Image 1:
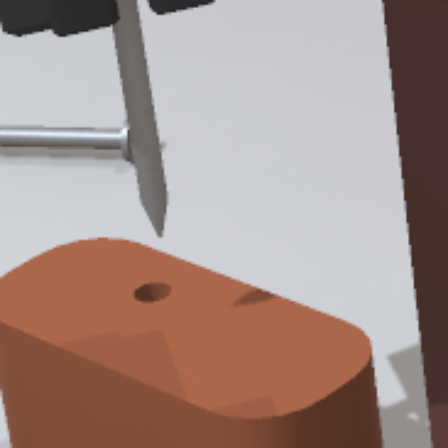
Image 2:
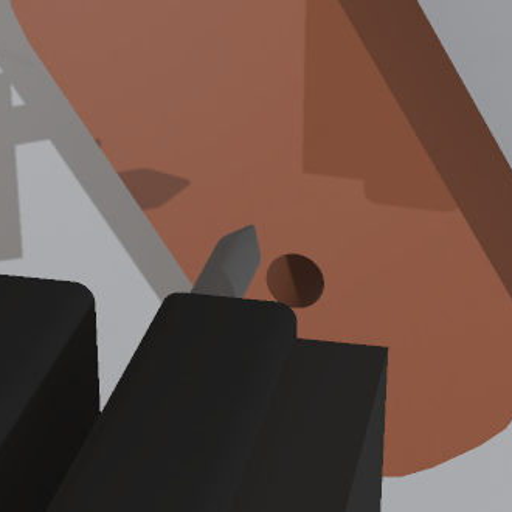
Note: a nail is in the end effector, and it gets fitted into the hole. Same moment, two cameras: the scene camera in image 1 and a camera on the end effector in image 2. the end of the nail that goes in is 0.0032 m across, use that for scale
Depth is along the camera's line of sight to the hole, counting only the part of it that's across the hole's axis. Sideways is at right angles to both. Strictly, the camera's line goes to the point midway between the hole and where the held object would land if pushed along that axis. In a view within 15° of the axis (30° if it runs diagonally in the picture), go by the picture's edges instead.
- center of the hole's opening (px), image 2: (295, 281)
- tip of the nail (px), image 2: (251, 227)
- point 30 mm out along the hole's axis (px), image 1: (116, 65)
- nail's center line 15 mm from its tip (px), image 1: (141, 117)
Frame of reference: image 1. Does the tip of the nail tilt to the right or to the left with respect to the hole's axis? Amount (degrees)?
right, 0.3°
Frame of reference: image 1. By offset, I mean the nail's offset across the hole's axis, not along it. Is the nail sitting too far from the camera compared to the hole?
No
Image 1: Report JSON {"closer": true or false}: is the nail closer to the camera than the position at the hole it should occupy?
{"closer": true}
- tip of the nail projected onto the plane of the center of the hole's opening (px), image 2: (283, 173)
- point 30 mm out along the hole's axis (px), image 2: (209, 457)
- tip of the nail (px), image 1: (160, 236)
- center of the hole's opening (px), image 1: (152, 292)
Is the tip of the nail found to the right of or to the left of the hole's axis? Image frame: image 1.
right
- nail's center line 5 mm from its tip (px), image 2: (237, 256)
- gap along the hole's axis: 11.8 mm
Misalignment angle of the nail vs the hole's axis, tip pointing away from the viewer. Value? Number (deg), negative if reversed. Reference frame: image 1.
-2.5
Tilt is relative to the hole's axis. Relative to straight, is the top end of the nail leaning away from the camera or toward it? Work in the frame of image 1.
It leans 2.5 degrees away from the camera.
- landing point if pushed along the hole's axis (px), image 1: (174, 325)
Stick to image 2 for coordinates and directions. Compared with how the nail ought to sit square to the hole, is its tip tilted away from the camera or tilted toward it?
Toward it
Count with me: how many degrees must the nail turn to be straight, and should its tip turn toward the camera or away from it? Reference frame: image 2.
2.3 degrees, away from the camera.
